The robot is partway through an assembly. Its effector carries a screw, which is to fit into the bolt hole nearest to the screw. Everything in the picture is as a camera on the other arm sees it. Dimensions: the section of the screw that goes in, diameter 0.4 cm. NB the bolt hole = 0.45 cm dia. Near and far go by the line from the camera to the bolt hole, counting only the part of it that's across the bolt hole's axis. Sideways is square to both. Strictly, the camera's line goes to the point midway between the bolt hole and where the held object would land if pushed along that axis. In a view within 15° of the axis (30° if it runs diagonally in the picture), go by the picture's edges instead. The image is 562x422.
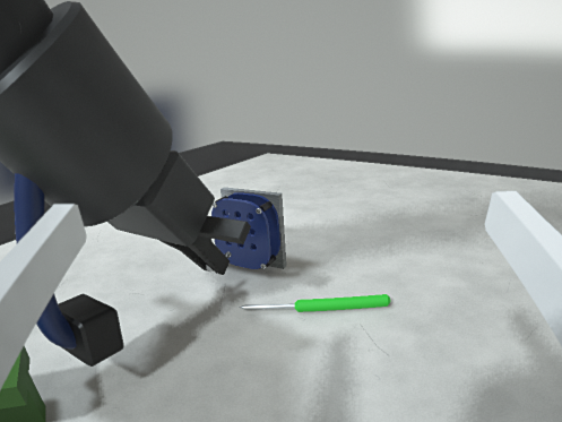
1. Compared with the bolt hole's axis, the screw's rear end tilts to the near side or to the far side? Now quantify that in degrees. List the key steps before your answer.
Leading end at (229, 253)
20 mm back along its center line: (212, 265)
If it were straight, that would be at (212, 265)
The difference has a component of 0.0 px to the far side
At about 0.98 px/mm, that's 0.0 / 0.98 = 0.0 mm
Its rear end leans asin(0.0 / 20) = 0° that way
=> 0°
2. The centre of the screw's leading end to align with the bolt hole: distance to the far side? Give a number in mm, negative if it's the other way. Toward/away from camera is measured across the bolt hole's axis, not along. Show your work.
Leading end at (229, 253), bolt hole at (240, 245)
Gap along the axis ≈ 14.6 mm
Pushed straight in, it lands at (240, 246)
Its miss has a component of 0.7 px to the far side
Scale that way ≈ 0.98 px/mm
Offset = 0.7 / 0.98 = 0.7 mm
=> -0.7
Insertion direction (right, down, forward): [0.49, -0.25, 0.84]
